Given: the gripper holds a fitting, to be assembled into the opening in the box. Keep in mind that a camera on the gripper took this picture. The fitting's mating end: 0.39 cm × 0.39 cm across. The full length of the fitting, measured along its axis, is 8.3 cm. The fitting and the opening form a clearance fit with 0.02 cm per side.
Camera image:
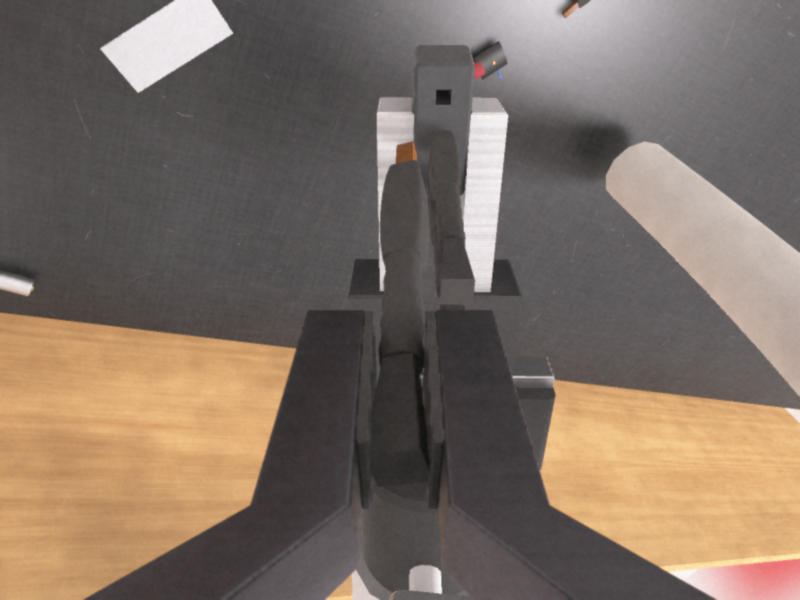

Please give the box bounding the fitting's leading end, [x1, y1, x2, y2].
[396, 140, 417, 160]

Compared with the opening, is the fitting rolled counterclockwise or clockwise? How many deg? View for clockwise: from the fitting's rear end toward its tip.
14.5° counterclockwise

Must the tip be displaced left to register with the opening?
no

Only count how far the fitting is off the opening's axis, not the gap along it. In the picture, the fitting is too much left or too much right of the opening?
Too much left

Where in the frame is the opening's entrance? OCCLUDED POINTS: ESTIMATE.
(443, 97)

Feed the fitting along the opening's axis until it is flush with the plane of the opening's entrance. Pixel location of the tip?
(406, 88)

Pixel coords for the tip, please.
(406, 150)

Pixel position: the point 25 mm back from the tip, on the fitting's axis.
(405, 208)

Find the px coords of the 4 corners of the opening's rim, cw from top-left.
(436, 89), (451, 89), (450, 104), (435, 104)

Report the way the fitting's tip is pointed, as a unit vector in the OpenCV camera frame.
[0.02, -0.65, 0.76]

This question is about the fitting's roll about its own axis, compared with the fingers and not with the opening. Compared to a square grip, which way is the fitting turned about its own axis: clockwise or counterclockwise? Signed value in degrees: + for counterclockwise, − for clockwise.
14.5

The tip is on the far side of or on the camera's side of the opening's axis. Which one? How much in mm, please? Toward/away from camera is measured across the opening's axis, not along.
3.3 mm to the camera's side

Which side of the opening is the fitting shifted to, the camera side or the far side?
The camera side, 3.3 mm.

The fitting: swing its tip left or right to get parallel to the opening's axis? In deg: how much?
0.6° left

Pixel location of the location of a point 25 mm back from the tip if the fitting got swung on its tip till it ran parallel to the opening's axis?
(406, 208)

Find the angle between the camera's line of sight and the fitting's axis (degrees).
25.7

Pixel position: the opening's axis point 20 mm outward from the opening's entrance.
(447, 126)
